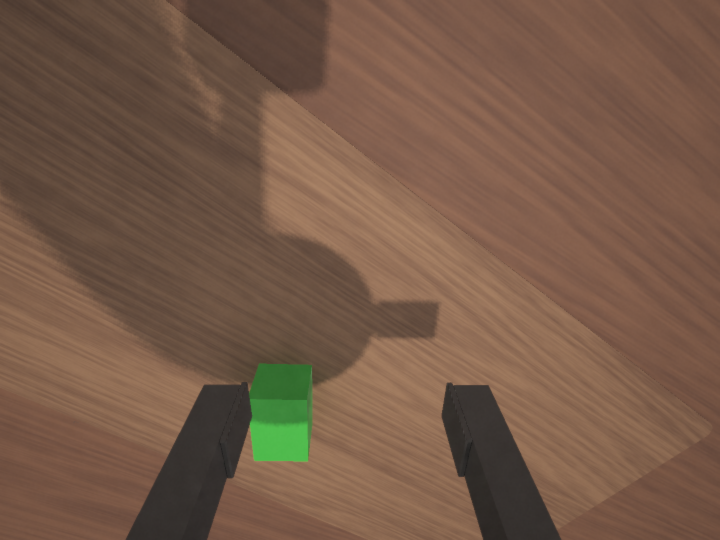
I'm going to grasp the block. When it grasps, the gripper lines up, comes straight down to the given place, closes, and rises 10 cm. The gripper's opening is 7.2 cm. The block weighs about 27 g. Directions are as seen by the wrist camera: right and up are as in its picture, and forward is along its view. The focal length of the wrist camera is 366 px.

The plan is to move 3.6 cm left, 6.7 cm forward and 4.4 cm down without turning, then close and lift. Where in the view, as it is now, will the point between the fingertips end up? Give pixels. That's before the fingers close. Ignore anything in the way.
(287, 435)

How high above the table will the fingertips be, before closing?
1.0 cm

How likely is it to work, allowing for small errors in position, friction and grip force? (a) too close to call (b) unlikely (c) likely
c

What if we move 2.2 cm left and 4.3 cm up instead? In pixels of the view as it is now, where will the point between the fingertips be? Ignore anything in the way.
(288, 283)

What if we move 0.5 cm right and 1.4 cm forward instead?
(360, 387)

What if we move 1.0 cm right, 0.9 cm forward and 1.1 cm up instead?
(372, 362)

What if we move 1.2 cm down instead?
(347, 430)

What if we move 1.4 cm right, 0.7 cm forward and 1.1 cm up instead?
(383, 365)

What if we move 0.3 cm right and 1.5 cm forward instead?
(356, 387)
